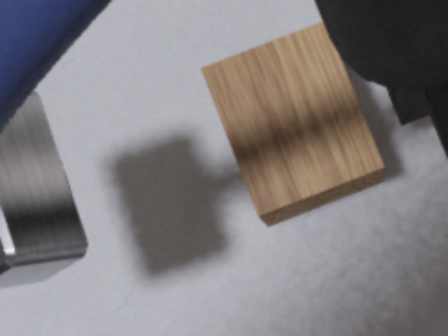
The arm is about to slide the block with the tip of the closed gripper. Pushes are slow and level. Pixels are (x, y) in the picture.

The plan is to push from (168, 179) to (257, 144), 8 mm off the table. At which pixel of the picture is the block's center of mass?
(295, 127)

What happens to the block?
It slides along with almost no turn.
